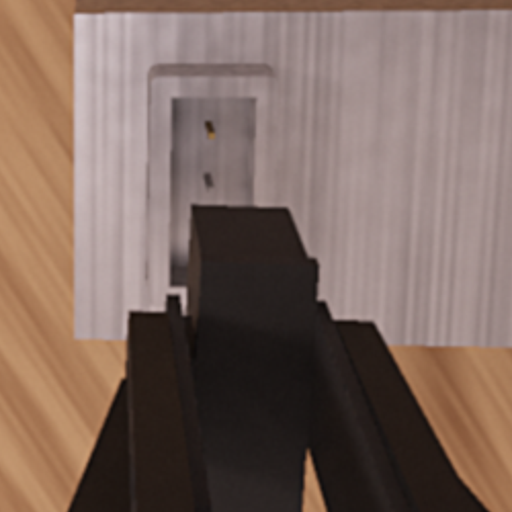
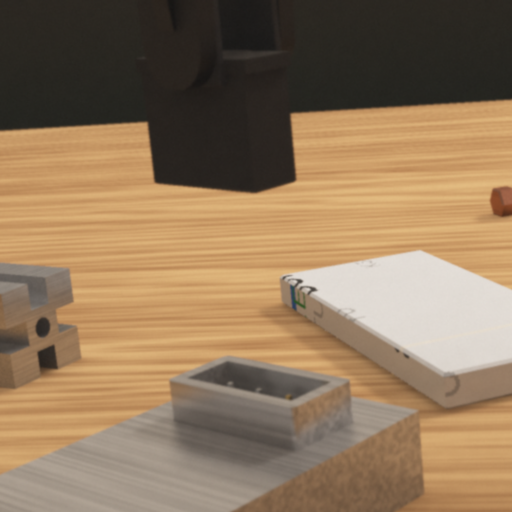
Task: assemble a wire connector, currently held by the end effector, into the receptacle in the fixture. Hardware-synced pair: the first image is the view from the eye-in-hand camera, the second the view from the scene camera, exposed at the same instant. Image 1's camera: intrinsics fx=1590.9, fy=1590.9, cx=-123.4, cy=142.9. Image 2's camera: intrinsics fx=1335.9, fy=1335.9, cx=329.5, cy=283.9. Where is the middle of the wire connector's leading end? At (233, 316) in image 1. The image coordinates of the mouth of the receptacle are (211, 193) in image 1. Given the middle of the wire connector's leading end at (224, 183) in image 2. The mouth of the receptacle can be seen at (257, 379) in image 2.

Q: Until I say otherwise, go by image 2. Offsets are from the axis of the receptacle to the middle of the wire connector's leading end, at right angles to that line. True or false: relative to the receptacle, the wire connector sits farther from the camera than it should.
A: True
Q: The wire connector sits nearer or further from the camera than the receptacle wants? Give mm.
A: Further, 2.1 mm.
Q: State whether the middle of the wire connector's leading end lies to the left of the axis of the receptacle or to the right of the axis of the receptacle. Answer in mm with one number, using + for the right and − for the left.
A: -2.0
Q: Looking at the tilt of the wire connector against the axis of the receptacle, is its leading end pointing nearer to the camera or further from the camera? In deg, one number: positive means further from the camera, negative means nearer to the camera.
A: 0.0
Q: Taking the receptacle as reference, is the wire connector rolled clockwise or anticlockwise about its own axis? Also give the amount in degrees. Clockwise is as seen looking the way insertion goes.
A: 1.6° clockwise
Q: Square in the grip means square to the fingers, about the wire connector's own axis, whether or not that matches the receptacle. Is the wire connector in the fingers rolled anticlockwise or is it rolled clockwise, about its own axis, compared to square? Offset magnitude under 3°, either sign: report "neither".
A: neither
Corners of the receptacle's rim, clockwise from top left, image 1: (171, 97), (256, 96), (251, 288), (168, 287)
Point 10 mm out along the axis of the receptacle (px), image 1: (218, 221)
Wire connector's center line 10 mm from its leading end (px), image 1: (242, 358)
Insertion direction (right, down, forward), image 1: [0.13, -0.25, 0.96]
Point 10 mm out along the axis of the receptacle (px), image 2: (251, 316)
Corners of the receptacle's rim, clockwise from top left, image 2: (186, 378), (227, 361), (331, 381), (291, 400)
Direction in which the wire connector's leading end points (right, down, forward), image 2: [0.08, 0.96, 0.26]
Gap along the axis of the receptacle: 29.8 mm
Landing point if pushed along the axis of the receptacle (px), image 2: (244, 376)
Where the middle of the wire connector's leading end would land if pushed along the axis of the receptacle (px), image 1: (210, 219)
